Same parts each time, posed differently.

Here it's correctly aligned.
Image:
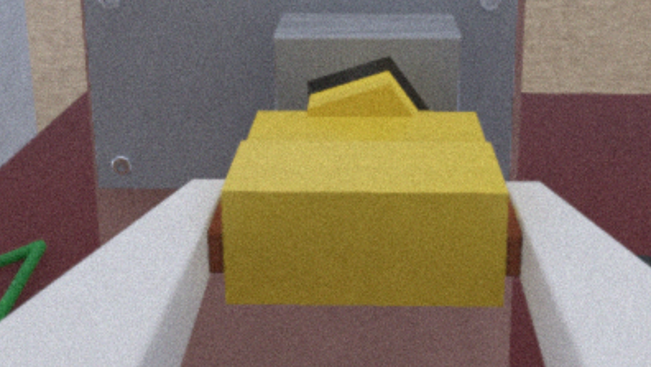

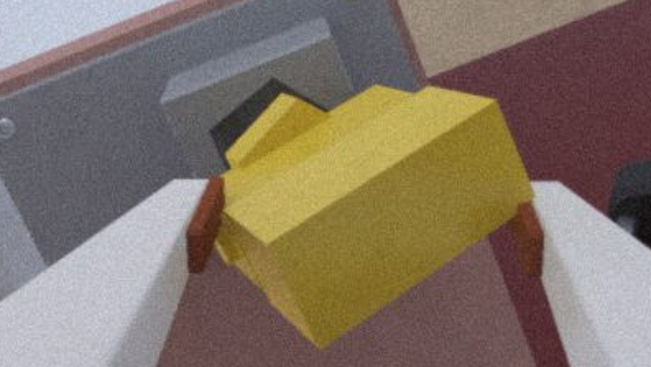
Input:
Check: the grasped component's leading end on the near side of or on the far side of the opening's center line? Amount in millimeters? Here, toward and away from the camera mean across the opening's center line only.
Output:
0.1 mm to the far side
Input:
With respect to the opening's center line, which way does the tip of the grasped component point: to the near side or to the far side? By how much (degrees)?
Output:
7° to the far side
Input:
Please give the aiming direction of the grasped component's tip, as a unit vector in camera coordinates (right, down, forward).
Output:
[-0.41, -0.07, 0.91]

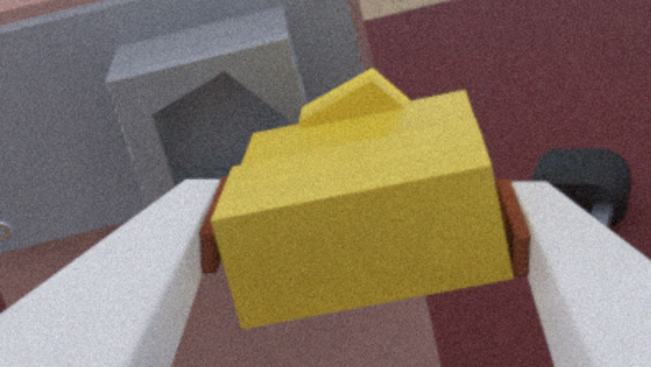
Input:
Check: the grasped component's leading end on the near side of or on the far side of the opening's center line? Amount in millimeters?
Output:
0.3 mm to the near side
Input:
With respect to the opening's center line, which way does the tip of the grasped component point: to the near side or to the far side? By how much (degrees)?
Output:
5° to the far side
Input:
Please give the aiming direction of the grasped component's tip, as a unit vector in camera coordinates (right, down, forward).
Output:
[0.03, -0.26, 0.97]

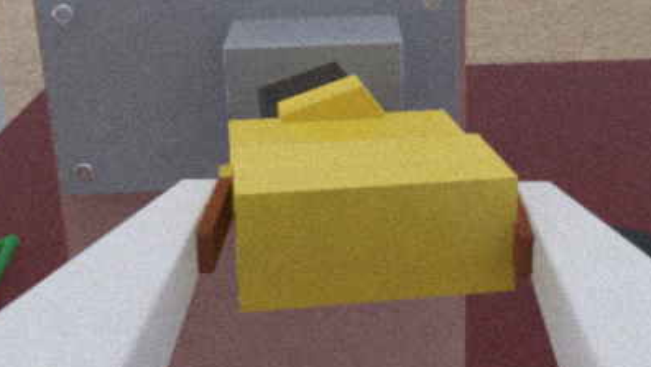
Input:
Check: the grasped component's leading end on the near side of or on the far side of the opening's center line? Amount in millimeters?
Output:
2.2 mm to the near side
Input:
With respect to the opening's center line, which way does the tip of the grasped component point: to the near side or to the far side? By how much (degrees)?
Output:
4° to the far side
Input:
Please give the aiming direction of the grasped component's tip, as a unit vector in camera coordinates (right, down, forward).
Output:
[-0.15, -0.22, 0.96]

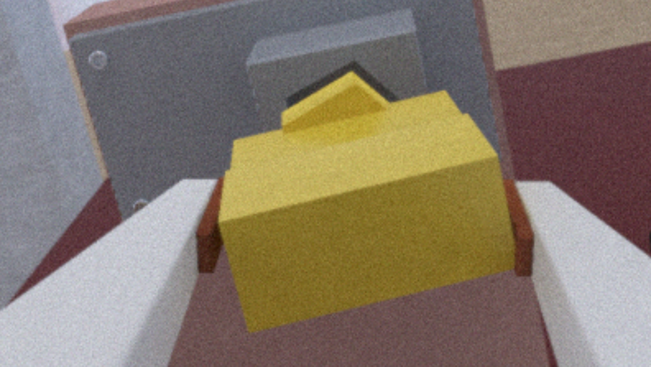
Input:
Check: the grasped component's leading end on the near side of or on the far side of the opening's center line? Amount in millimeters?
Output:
3.4 mm to the near side
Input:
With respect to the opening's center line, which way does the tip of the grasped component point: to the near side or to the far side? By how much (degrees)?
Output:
2° to the far side
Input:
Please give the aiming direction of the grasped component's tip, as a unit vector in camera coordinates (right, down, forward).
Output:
[-0.08, -0.23, 0.97]

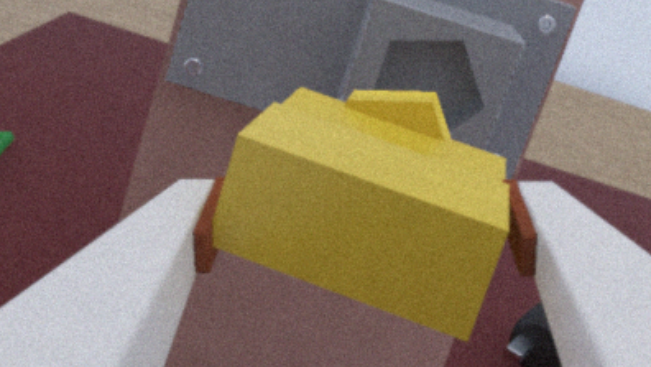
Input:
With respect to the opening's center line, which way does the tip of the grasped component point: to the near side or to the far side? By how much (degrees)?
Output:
4° to the far side
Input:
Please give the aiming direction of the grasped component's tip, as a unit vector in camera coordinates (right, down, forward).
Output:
[0.18, -0.18, 0.97]

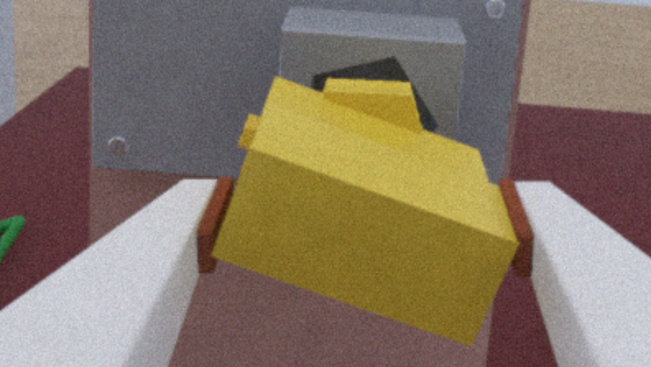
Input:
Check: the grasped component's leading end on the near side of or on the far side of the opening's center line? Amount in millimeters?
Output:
0.2 mm to the near side
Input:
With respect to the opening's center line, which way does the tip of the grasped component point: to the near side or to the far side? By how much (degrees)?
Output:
0°
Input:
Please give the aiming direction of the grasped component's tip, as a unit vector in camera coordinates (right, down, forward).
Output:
[0.03, -0.26, 0.97]

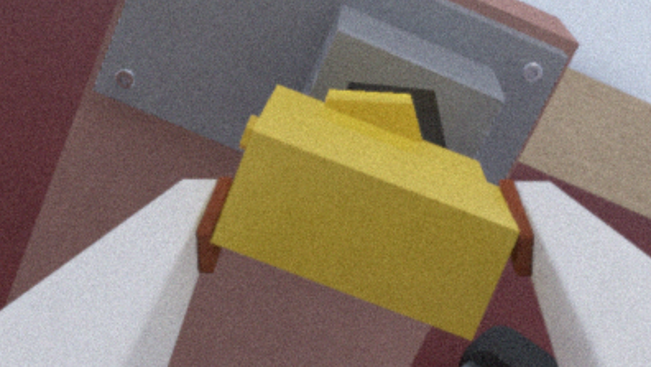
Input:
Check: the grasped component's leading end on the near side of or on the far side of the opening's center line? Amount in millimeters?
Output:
1.3 mm to the near side
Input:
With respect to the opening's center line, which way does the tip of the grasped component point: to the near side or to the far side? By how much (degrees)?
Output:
6° to the far side
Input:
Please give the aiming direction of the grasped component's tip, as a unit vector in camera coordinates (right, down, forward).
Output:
[0.03, -0.17, 0.99]
